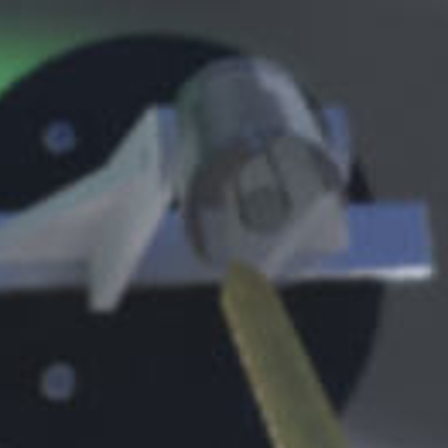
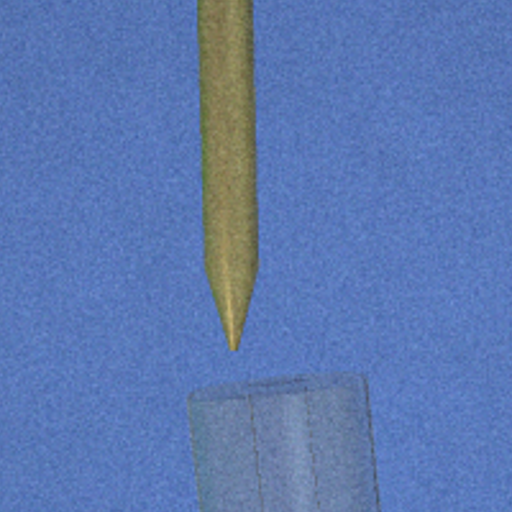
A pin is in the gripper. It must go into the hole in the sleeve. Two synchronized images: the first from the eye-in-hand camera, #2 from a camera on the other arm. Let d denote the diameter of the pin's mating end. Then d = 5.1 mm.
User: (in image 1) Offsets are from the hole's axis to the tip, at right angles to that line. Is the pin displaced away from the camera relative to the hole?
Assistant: Yes
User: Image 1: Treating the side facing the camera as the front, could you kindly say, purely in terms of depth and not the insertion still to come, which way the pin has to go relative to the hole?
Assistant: Toward the front
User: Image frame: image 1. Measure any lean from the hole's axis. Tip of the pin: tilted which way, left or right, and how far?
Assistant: 5° to the left
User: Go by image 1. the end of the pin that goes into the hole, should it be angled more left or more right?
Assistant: right
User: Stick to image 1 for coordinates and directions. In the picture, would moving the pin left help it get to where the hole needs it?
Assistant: No
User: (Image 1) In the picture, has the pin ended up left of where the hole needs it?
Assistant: Yes
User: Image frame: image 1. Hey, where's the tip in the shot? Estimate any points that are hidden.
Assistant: [233, 261]
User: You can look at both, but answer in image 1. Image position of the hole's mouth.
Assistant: [265, 210]
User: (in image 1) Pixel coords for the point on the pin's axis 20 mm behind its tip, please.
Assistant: [274, 359]
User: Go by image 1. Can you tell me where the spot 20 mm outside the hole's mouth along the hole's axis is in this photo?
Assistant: [291, 295]
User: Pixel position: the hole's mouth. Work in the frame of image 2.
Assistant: [276, 383]
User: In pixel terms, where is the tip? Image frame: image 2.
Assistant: [233, 350]
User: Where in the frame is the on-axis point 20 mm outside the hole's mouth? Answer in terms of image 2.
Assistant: [253, 174]
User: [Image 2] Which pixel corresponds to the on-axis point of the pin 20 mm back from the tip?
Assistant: [228, 131]
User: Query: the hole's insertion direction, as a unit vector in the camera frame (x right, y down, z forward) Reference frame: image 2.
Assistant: [0.11, 0.99, 0.11]
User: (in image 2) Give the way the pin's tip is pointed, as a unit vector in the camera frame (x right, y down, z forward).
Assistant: [0.02, 0.99, 0.11]
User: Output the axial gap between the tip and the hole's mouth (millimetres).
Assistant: 3.8
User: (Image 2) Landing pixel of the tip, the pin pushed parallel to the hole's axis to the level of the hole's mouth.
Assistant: [238, 390]
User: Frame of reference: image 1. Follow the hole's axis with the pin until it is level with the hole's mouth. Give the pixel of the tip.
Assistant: [230, 246]
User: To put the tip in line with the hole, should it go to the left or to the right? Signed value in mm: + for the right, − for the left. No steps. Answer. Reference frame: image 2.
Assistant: 3.7
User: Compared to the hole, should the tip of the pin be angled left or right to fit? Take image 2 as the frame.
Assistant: Right.
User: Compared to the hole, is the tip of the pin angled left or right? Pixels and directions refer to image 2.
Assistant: Left.
